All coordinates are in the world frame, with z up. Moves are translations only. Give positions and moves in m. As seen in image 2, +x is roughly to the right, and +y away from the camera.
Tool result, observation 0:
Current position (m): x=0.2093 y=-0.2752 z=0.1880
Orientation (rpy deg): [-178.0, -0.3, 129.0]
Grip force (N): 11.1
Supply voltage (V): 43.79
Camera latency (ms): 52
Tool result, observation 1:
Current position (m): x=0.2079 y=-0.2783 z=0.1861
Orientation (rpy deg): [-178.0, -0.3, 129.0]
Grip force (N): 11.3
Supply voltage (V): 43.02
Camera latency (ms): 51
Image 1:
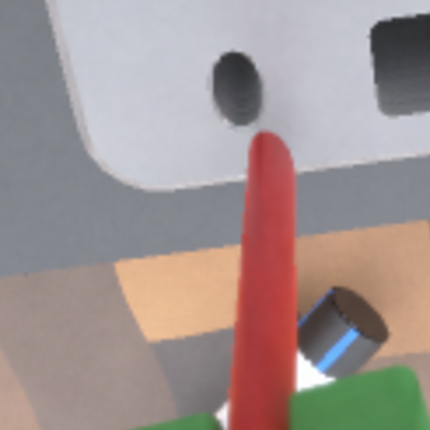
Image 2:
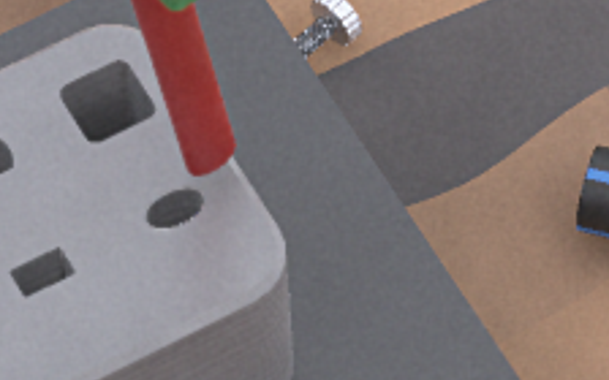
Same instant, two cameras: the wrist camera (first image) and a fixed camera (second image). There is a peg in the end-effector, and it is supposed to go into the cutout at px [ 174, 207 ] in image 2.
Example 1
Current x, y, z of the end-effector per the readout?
x=0.2079 y=-0.2783 z=0.1861

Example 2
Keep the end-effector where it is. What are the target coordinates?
x=0.2079 y=-0.2783 z=0.1861
